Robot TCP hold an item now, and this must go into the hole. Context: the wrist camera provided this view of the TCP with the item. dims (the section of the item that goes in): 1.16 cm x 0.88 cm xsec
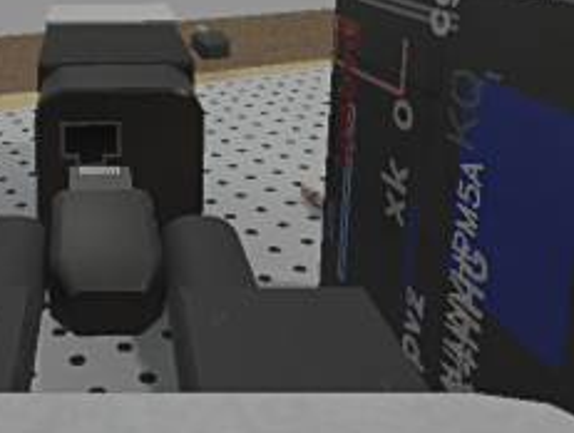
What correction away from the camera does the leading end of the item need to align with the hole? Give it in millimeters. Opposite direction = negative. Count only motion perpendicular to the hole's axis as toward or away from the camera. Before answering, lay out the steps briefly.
Tip at x=99, y=181, hole at x=90, y=139
Gap along the axis ≈ 19.2 mm
Pushed straight in, it lands at x=98, y=146
Its miss has a component of 7.2 px further from the camera
Scale that way ≈ 4.27 px/mm
Offset = 7.2 / 4.27 = 1.7 mm
Final answer: -1.7
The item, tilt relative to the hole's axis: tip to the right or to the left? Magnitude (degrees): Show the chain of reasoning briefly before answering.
Tip at x=99, y=181
30 mm back along its center line: x=105, y=263
If it were straight, that would be at x=101, y=259
The difference has a component of 3.7 px to the right
At about 6.36 px/mm, that's 3.7 / 6.36 = 0.6 mm
Its rear end leans asin(0.6 / 30) = 1° that way, so its tip points to the left
Final answer: left, 1 degree
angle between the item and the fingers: 3 degrees
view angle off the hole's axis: 20 degrees
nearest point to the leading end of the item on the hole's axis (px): x=90, y=173
